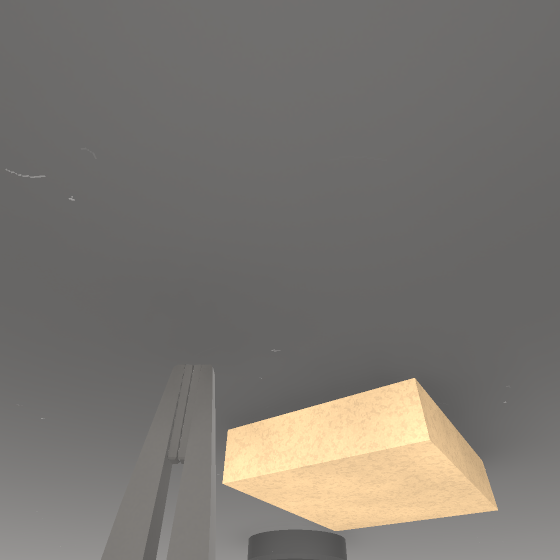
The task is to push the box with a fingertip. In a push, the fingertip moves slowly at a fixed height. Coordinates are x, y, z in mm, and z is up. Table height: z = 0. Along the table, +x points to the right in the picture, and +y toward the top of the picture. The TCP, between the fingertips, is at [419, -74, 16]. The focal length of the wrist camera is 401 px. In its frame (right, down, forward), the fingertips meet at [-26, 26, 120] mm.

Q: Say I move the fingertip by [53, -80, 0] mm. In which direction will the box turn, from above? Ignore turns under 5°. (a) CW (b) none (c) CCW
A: b
